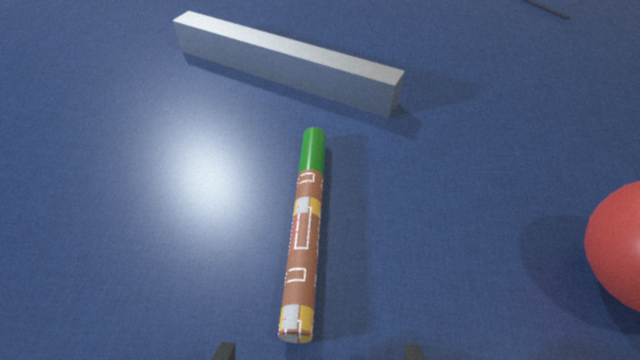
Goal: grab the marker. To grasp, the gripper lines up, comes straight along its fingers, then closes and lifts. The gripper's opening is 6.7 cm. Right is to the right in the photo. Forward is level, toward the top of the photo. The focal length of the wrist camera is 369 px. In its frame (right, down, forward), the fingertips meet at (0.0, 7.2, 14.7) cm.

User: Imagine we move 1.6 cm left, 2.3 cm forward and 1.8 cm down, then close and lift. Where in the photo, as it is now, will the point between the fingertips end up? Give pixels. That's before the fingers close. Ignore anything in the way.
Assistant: (286, 318)

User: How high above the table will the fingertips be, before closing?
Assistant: 1.1 cm

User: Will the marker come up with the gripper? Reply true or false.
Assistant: true

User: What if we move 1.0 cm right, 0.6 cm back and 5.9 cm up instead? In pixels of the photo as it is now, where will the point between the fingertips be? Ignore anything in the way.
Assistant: (357, 318)

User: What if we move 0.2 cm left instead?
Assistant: (315, 359)

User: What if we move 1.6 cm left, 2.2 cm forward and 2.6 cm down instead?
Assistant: (287, 326)

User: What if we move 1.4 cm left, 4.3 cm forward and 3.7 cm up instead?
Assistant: (285, 217)
